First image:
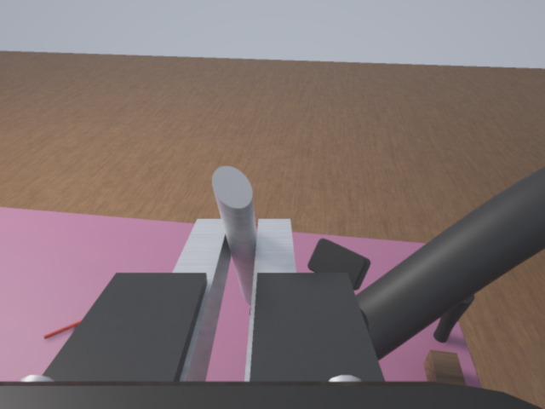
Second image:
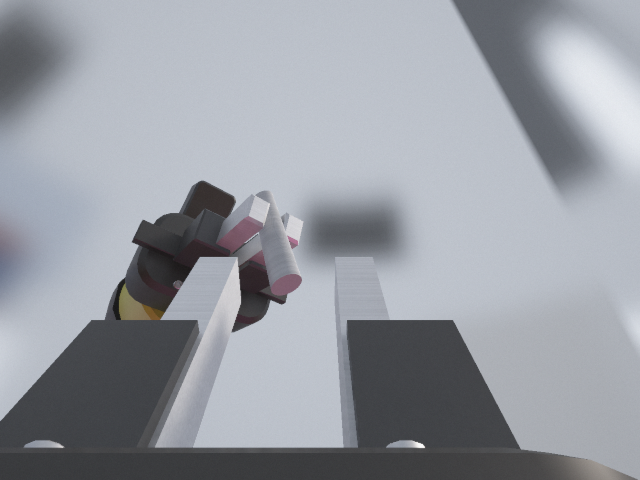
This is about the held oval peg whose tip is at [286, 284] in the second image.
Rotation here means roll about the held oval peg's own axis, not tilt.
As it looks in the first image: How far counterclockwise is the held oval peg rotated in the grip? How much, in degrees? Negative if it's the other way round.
31
